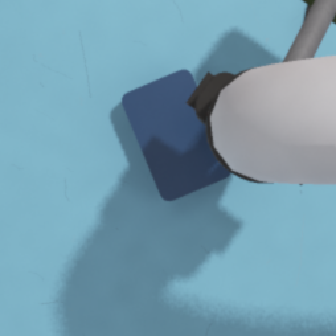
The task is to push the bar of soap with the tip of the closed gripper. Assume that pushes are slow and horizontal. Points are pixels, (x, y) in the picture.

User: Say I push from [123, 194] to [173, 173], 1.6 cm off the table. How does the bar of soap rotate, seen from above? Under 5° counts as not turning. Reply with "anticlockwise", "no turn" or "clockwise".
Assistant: anticlockwise
